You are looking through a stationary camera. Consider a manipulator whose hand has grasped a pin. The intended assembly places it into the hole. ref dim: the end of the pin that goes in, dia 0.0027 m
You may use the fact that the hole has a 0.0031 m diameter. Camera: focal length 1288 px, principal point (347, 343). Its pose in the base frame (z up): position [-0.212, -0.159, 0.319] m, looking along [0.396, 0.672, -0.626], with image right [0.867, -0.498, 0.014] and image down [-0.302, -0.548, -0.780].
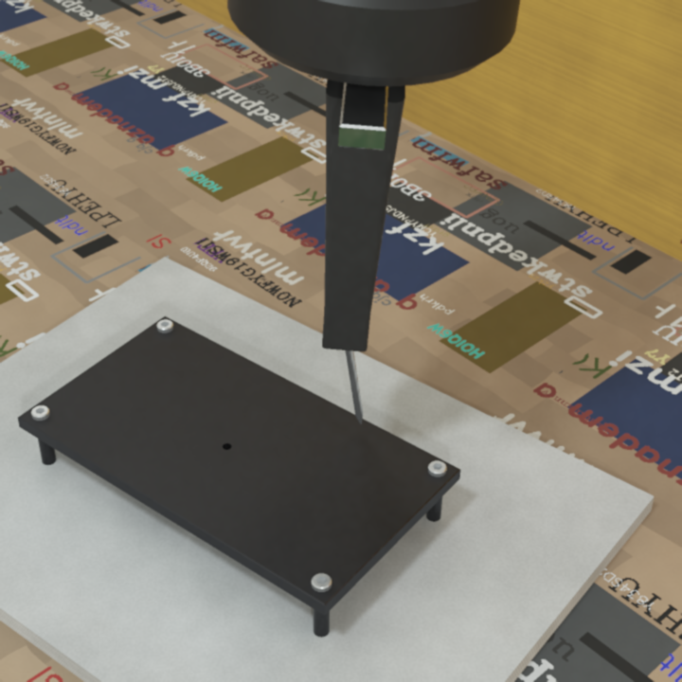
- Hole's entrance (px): (227, 446)
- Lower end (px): (360, 423)
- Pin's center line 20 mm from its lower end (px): (353, 377)
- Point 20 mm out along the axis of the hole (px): (224, 400)
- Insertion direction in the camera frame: [-0.01, 0.78, 0.63]
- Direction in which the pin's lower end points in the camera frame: [0.12, 0.79, 0.61]
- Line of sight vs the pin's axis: 49°
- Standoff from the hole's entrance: 2.8 mm
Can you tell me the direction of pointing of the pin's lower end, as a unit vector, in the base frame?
[0.11, -0.09, -0.99]
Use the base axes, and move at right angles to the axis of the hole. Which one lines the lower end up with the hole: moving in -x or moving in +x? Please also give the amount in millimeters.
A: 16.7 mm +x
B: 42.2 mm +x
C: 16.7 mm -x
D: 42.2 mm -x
D
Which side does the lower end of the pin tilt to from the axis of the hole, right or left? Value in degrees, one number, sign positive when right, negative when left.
+8
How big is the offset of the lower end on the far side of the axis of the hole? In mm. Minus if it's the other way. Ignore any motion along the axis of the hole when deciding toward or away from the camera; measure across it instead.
+6.7
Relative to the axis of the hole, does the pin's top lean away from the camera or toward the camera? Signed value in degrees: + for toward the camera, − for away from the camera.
-1
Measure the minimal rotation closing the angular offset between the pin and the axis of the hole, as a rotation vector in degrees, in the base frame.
[5, 6, 0]
